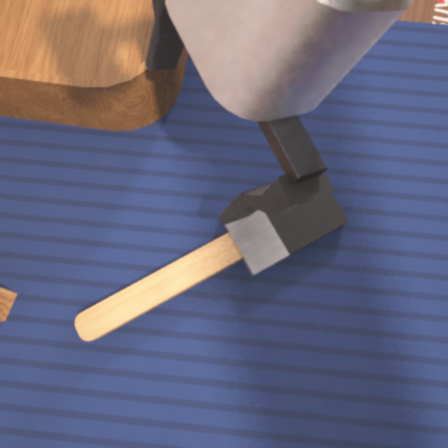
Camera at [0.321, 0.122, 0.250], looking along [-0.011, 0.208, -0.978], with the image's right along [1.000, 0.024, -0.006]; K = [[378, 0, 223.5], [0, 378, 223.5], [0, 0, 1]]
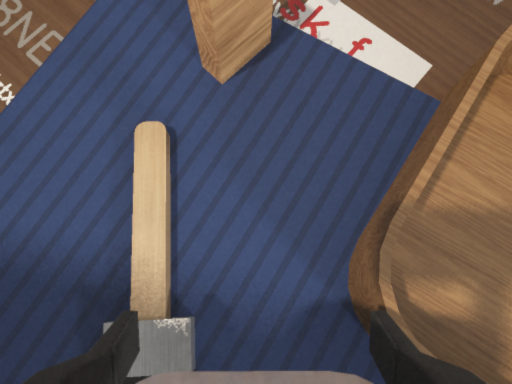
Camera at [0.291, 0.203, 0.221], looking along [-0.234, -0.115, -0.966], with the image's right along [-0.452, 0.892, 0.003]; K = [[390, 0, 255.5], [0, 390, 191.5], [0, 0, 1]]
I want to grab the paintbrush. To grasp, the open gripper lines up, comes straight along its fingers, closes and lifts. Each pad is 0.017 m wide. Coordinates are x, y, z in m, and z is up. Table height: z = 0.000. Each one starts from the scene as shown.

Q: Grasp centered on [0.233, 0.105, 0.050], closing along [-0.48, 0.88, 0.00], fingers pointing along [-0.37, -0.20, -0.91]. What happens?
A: The fingers miss it, and close on air.

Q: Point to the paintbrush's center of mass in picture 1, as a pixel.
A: [233, 247]

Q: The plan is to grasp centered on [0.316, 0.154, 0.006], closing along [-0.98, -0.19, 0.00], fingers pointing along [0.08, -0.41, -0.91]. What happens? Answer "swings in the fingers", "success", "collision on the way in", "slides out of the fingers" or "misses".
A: collision on the way in

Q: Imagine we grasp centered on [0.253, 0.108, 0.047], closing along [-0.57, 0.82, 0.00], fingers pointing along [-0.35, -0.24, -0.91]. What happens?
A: The fingers miss it, and close on air.
